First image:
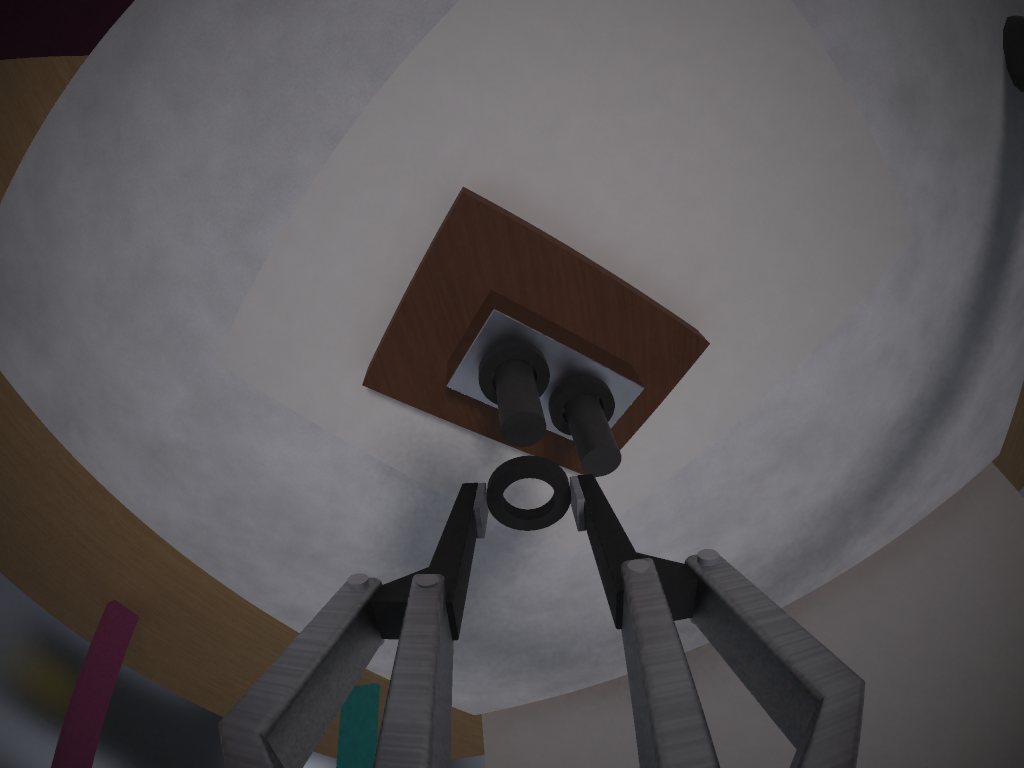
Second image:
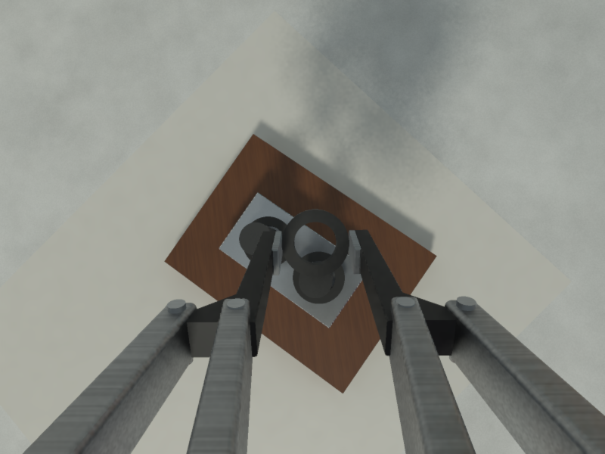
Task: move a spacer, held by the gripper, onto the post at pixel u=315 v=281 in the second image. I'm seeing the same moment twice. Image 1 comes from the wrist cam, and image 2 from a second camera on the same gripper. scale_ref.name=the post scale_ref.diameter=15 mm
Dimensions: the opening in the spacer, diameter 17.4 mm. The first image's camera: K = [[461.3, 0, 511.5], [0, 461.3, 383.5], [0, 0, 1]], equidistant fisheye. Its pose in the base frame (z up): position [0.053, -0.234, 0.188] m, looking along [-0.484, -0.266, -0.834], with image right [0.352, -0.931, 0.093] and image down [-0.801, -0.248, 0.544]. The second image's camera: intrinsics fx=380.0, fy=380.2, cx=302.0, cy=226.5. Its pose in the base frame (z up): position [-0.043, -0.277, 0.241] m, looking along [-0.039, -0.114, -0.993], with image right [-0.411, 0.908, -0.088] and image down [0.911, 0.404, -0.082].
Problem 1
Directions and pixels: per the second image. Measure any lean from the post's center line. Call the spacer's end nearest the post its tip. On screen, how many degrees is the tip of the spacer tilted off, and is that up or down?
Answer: 9°, up
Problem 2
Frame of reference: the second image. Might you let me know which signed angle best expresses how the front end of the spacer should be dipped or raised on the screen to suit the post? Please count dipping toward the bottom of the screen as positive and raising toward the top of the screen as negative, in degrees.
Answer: +9°
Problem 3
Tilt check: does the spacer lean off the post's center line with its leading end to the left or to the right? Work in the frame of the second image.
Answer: left
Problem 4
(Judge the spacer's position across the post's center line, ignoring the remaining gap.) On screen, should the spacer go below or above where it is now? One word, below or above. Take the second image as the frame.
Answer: below
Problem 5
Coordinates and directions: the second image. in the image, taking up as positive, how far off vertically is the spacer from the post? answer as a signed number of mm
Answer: +16.8 mm
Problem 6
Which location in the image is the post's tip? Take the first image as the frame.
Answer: [523, 429]
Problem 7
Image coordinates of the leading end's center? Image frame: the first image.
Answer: [528, 489]
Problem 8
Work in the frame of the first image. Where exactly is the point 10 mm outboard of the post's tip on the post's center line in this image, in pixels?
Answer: [527, 450]
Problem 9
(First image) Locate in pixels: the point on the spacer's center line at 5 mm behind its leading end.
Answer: [529, 498]
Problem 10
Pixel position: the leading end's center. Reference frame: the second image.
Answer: [315, 241]
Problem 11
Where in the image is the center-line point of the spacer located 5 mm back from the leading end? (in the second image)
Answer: [315, 243]
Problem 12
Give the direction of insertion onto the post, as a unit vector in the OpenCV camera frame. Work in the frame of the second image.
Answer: [0.09, 0.08, 0.99]
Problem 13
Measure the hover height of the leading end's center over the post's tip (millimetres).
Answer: 10.7
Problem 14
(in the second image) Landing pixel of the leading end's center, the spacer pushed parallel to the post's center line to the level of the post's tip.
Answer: [316, 242]
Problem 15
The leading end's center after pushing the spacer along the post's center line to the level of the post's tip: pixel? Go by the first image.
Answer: [524, 467]
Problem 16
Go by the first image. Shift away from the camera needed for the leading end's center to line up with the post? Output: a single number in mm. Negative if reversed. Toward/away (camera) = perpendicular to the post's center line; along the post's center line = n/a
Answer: -16.7
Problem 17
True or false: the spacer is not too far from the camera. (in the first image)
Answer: False
